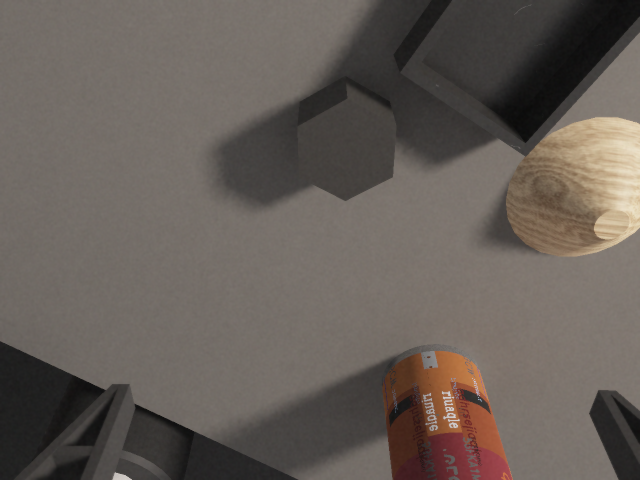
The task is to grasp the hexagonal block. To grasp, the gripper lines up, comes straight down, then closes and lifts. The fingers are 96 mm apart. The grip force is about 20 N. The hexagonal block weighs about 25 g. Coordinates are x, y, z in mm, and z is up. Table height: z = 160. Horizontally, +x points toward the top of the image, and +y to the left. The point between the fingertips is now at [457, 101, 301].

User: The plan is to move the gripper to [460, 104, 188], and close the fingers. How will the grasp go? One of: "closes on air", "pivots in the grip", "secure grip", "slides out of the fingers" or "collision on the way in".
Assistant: closes on air

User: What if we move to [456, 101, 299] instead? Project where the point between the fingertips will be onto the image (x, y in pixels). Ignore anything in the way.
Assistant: [362, 396]

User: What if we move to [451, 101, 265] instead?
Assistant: [354, 310]

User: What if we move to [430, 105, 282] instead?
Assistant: [339, 414]

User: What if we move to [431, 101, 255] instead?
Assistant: [351, 338]

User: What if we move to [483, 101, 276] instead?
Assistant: [361, 231]

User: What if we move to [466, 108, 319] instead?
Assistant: [326, 445]
